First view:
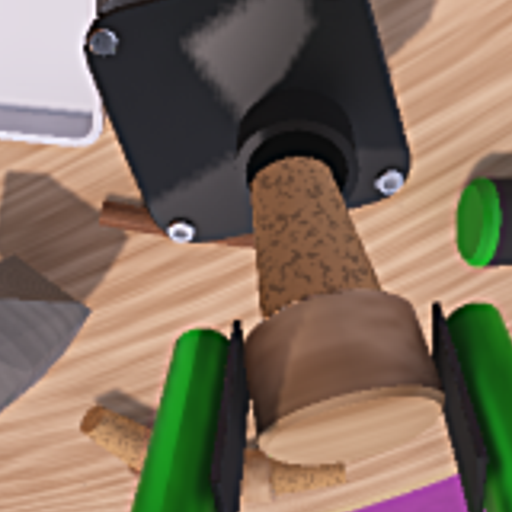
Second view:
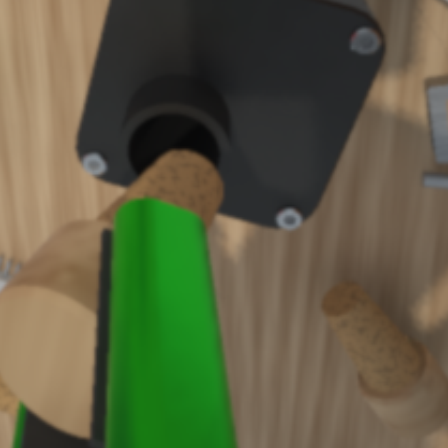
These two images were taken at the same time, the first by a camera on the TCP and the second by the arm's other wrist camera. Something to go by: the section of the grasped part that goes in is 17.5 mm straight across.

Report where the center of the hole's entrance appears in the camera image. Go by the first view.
(296, 174)
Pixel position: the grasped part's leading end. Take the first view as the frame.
(291, 184)
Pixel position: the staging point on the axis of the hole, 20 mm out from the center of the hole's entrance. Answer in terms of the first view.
(299, 240)
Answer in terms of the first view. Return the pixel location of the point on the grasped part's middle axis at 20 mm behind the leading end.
(315, 281)
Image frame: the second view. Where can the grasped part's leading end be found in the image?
(188, 183)
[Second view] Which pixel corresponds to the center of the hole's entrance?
(173, 153)
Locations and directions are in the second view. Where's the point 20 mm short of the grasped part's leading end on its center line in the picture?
(141, 249)
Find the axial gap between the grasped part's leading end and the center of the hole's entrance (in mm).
8.6
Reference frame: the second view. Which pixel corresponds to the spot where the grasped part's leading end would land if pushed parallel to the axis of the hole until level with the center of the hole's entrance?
(190, 157)
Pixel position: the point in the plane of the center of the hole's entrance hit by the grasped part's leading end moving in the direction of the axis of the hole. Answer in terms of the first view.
(290, 159)
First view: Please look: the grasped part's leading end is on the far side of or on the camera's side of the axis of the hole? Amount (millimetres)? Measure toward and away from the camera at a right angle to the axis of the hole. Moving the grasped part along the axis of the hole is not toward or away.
3.2 mm to the camera's side
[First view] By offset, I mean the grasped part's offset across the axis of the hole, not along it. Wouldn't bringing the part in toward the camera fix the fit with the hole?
No
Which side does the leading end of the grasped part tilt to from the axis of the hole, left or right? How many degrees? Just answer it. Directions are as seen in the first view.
9° left
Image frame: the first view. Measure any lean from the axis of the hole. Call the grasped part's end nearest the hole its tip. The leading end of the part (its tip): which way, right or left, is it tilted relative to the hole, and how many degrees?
Left, 9°
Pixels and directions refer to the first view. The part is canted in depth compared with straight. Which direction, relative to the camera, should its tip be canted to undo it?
Away from the camera
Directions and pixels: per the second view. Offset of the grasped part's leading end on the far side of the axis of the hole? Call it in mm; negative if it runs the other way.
0.4
